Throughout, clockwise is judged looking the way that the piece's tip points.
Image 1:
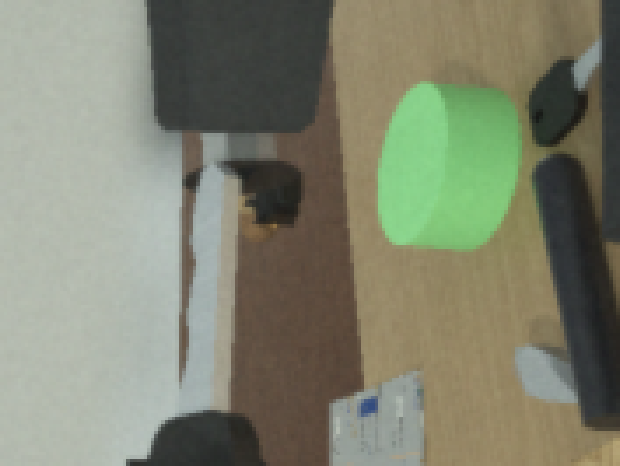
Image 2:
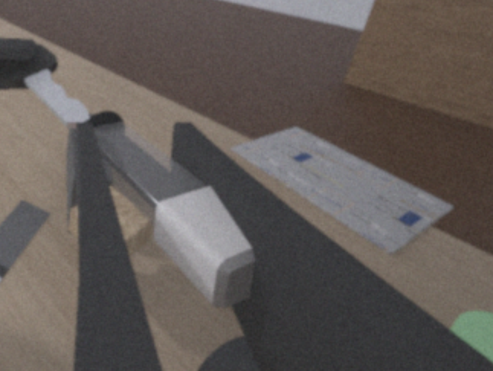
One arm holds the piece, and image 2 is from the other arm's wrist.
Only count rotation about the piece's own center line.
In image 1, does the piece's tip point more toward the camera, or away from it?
Away
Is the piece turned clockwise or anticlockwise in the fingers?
Clockwise
